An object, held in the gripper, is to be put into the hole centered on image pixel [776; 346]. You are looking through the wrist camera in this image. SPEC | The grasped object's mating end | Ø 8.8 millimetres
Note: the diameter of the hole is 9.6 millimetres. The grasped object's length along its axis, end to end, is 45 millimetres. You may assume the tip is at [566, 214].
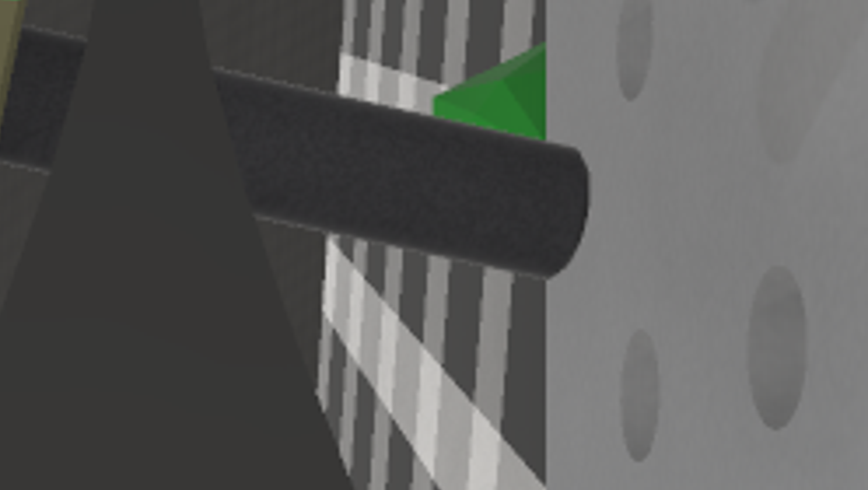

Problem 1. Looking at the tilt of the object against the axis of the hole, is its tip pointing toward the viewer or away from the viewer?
away
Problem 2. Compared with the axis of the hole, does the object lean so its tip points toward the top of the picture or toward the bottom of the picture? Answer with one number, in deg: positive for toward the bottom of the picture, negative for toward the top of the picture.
+8
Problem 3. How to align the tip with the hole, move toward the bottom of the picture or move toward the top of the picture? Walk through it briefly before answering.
Tip at [566, 214], hole at [776, 346]
Gap along the axis ≈ 9.6 mm
Pushed straight in, it lands at [712, 223]
Its miss has a component of 118.6 px toward the top of the picture
Scale that way ≈ 16.22 px/mm
Offset = 118.6 / 16.22 = 7.3 mm
Answer: down
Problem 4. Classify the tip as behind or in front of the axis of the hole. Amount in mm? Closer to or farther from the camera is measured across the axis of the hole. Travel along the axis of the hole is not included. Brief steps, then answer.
Tip at [566, 214], hole at [776, 346]
Gap along the axis ≈ 9.6 mm
Pushed straight in, it lands at [712, 223]
Its miss has a component of 67.7 px away from the viewer
Scale that way ≈ 5.64 px/mm
Offset = 67.7 / 5.64 = 12.0 mm
Answer: 12.0 mm behind
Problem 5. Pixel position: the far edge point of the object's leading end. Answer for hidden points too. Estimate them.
[547, 214]
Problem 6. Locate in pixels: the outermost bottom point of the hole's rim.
[773, 429]
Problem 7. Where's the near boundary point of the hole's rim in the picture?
[807, 351]
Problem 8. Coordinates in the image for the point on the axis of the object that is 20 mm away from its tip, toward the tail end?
[270, 150]
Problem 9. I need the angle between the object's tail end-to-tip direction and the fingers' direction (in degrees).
90
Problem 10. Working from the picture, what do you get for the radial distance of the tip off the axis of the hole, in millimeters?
14.1
